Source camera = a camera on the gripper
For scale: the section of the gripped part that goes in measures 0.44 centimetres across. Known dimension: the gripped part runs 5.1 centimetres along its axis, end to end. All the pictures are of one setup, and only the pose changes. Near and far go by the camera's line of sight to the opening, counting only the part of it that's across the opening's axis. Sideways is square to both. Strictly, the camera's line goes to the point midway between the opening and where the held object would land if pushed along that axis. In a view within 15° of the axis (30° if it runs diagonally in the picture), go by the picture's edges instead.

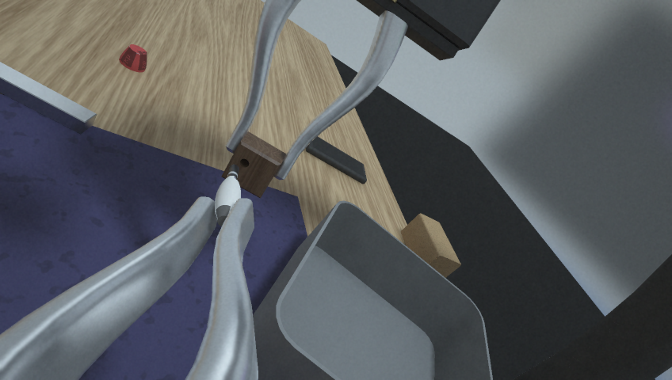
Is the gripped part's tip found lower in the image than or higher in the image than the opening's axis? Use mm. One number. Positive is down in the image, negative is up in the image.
-5.3
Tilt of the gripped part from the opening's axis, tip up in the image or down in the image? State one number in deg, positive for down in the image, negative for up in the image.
-0.3
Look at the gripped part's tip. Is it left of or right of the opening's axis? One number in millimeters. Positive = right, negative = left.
0.7
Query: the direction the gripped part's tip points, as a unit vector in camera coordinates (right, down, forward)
[-0.17, -0.42, 0.89]

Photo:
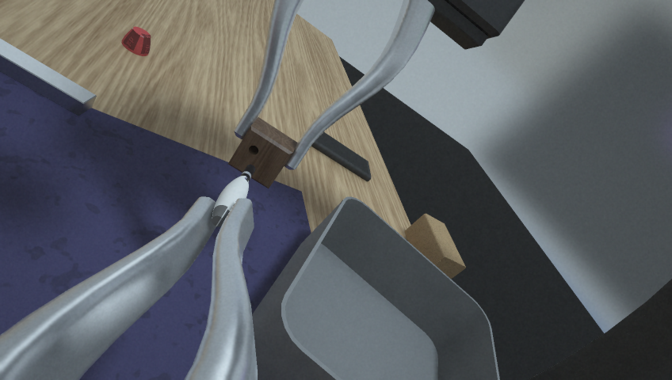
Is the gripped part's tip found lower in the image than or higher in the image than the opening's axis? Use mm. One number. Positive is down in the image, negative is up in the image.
5.4
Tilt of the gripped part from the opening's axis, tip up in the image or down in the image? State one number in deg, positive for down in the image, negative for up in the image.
0.1
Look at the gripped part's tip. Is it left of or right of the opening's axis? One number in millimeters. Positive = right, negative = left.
0.8
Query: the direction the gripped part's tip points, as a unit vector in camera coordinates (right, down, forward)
[0.03, -0.43, 0.90]

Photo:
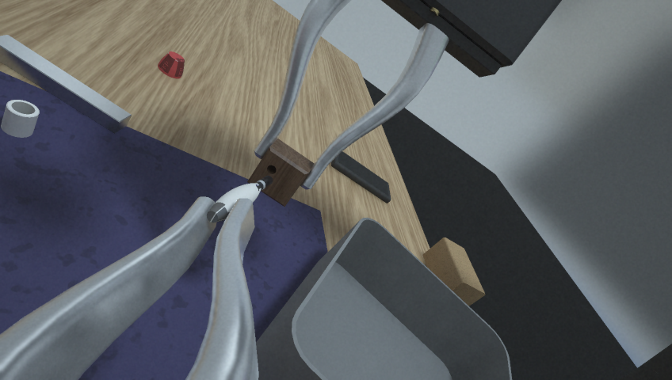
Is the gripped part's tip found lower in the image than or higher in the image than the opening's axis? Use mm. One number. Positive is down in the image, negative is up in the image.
-0.4
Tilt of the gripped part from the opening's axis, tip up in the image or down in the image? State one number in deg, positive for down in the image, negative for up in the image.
4.9
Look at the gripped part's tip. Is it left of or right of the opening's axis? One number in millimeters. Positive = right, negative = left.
3.1
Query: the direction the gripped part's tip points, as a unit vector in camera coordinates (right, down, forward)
[0.23, -0.29, 0.93]

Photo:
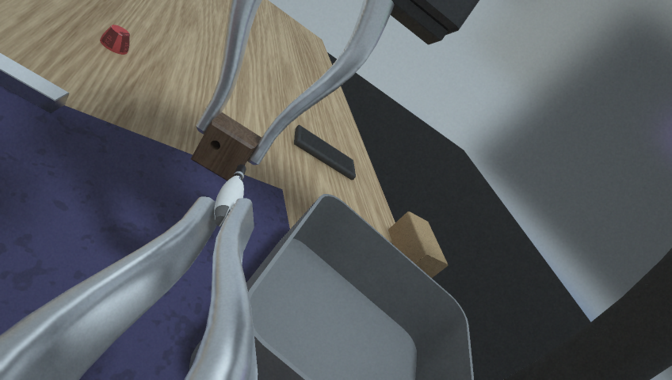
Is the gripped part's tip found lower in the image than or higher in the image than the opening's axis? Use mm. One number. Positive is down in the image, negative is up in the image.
7.6
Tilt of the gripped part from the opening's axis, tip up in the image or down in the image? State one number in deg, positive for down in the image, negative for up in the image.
-0.1
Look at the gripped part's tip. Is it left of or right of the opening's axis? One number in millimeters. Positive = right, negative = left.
15.1
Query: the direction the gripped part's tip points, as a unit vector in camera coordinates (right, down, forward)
[-0.08, -0.43, 0.90]

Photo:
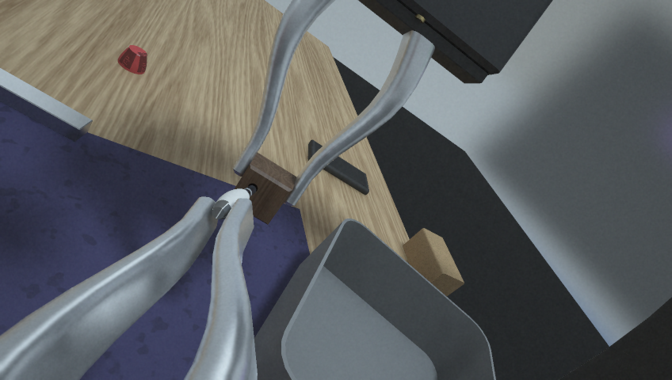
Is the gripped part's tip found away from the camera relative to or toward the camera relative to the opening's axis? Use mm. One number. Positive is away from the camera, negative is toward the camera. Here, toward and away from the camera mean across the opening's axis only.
0.1
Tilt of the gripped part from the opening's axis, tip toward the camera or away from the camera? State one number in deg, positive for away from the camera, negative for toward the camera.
14.0
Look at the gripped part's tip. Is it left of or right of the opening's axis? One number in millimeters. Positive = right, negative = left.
0.1
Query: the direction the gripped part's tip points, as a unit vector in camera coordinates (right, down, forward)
[0.01, -0.16, 0.99]

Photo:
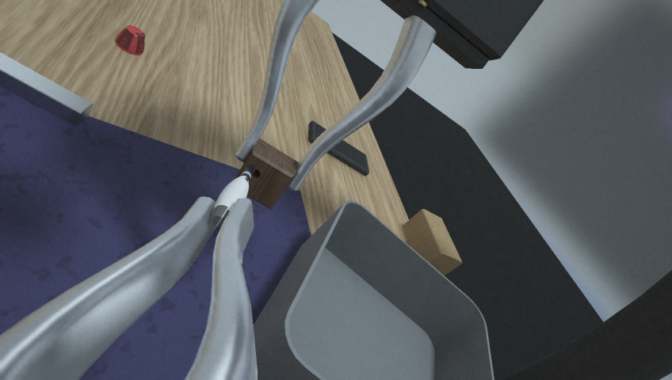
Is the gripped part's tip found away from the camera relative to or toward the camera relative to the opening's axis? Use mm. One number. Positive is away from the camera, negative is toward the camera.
-5.2
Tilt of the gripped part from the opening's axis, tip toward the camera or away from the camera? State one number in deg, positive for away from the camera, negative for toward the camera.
2.8
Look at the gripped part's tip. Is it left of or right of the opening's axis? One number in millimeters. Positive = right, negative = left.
-3.0
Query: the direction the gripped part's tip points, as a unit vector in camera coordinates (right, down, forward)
[0.03, -0.43, 0.90]

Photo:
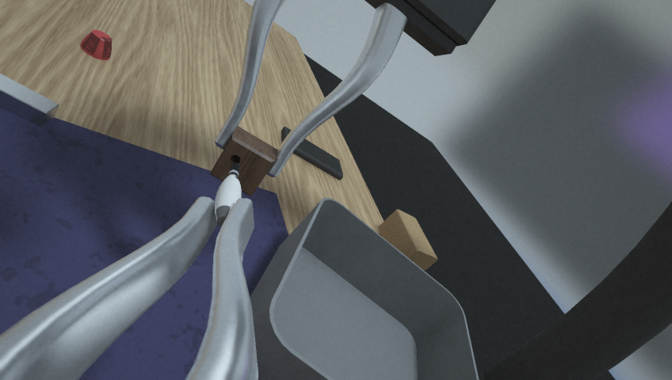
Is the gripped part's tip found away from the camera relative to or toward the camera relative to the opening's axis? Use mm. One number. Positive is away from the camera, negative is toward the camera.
-1.4
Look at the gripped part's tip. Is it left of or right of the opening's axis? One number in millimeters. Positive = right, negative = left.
1.3
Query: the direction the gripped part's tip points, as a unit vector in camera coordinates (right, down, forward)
[-0.15, -0.45, 0.88]

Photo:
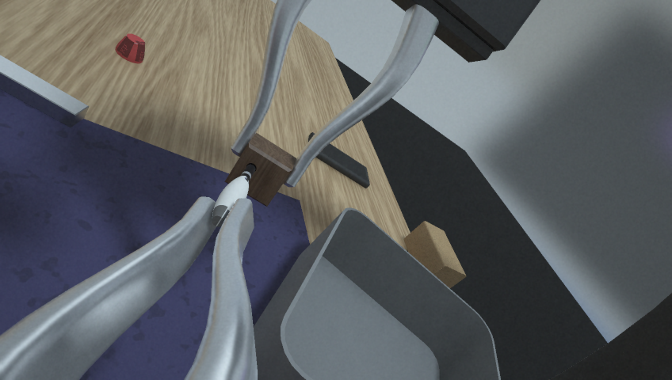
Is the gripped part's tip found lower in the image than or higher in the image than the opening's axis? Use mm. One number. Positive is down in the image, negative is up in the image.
0.0
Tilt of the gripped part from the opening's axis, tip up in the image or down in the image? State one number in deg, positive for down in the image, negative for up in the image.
0.0
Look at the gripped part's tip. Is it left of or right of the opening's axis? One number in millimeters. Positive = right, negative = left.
0.0
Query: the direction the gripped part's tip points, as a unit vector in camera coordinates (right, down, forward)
[0.03, -0.43, 0.90]
